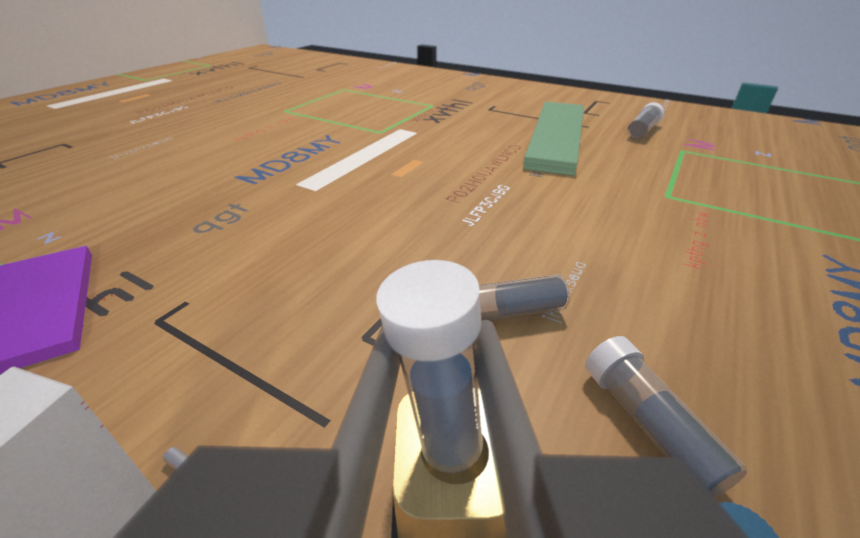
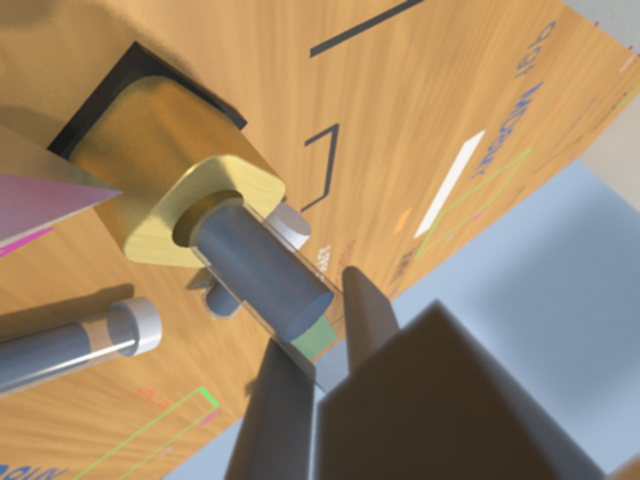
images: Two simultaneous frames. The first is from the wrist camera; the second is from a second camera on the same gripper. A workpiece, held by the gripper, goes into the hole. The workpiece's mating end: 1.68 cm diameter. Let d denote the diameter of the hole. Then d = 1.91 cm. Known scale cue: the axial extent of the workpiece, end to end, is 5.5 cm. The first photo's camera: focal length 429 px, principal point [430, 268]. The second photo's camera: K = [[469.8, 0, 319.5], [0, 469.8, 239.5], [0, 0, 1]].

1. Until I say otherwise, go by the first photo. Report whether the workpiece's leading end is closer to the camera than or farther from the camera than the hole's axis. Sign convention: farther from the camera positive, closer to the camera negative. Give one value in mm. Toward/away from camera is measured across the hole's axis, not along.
0.1
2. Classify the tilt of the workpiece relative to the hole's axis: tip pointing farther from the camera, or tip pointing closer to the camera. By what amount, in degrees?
farther, 1°
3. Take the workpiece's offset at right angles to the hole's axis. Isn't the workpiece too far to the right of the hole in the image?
No
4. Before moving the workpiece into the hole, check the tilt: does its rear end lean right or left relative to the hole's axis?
left
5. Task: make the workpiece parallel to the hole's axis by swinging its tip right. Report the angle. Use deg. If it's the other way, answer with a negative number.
-7
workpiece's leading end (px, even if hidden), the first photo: [452, 444]
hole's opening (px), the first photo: [455, 449]
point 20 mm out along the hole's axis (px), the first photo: [457, 406]
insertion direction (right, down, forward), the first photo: [0.00, 0.80, 0.61]
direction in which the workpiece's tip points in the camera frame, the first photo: [0.12, 0.79, 0.60]
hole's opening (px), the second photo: [209, 219]
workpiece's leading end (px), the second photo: [217, 224]
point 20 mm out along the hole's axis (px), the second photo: [258, 284]
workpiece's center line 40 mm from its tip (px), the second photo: [341, 348]
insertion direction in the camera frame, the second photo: [-0.61, -0.72, 0.32]
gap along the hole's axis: 2.4 mm
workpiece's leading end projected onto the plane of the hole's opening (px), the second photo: [212, 217]
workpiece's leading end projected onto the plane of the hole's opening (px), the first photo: [451, 449]
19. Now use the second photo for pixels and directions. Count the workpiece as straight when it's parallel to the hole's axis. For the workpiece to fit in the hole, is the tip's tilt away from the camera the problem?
Yes
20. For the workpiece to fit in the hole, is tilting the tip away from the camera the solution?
No
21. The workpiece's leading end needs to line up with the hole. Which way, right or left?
left
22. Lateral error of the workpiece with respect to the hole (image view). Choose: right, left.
Right
